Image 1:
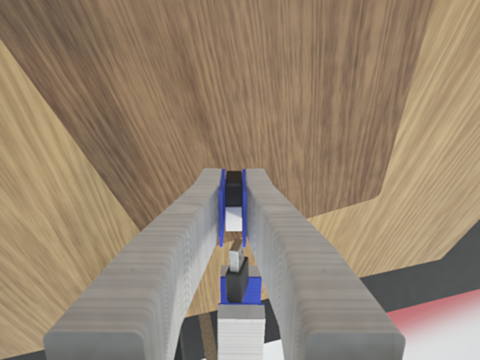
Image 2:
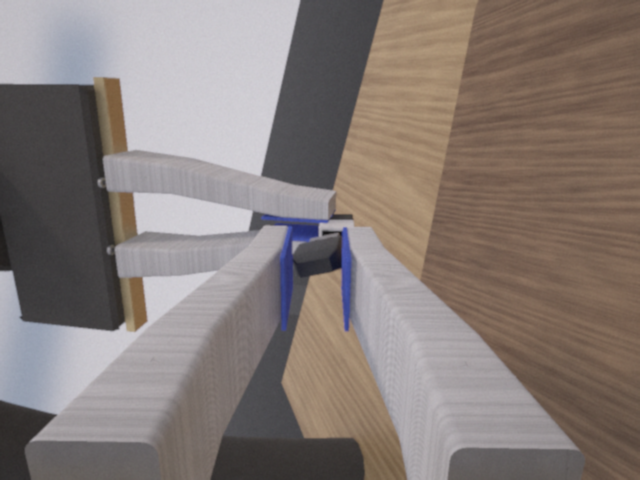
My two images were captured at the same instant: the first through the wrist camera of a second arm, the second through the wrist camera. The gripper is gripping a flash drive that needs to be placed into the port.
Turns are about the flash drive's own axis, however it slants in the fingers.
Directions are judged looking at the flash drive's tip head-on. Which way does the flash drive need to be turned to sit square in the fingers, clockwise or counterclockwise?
Counterclockwise
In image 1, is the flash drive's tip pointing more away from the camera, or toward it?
Toward
